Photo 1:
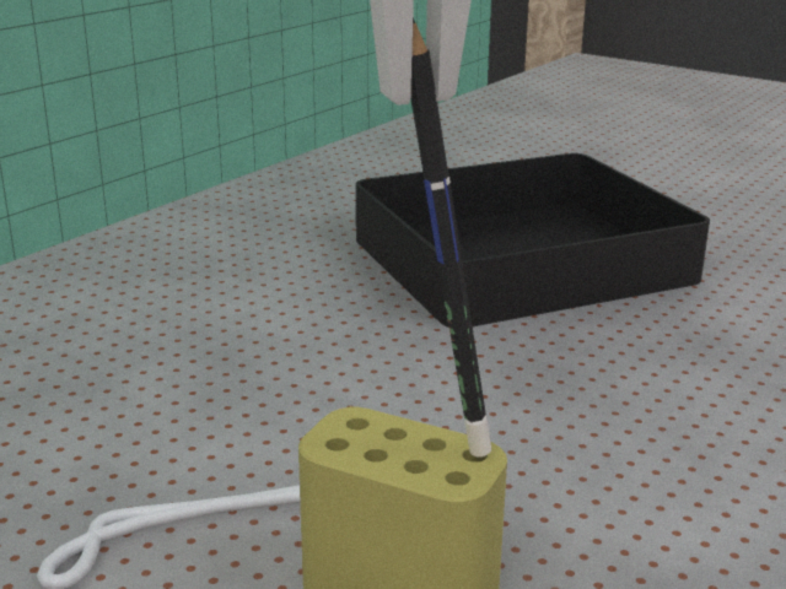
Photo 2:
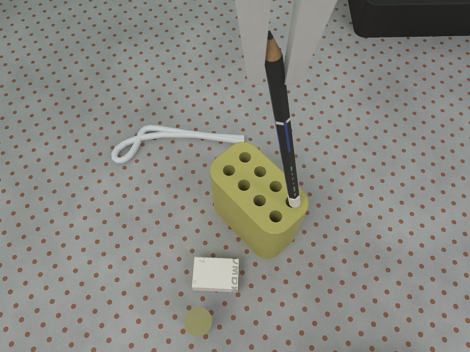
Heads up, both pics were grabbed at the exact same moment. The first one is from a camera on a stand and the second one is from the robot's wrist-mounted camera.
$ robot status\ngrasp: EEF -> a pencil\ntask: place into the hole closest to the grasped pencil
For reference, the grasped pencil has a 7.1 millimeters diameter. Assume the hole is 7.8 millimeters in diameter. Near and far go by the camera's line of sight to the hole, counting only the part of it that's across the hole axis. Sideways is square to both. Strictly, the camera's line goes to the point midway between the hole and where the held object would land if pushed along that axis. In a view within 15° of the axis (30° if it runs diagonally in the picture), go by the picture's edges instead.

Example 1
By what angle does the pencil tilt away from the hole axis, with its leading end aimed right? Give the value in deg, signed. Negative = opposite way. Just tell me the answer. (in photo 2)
+10
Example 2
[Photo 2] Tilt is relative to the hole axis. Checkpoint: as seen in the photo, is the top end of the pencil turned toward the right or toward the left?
left
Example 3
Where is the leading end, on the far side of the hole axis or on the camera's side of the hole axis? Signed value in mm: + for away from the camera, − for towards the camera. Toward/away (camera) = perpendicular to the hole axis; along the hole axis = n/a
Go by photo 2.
-1.0
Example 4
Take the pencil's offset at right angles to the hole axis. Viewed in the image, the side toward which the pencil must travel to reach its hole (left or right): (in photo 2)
Left
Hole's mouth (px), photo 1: [474, 454]
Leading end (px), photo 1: [480, 452]
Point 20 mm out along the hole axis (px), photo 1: [477, 401]
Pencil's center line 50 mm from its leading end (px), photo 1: [459, 319]
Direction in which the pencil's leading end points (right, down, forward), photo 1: [0.17, 0.87, 0.47]
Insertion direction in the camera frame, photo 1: [-0.01, 0.91, 0.42]
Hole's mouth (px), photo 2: [291, 201]
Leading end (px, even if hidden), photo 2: [294, 202]
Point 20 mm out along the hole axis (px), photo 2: [296, 188]
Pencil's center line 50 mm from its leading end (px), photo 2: [289, 166]
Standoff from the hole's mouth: 1.7 mm
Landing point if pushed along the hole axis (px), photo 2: [294, 203]
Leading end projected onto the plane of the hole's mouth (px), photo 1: [480, 456]
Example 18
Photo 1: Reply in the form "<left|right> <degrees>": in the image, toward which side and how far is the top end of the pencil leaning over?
left 10
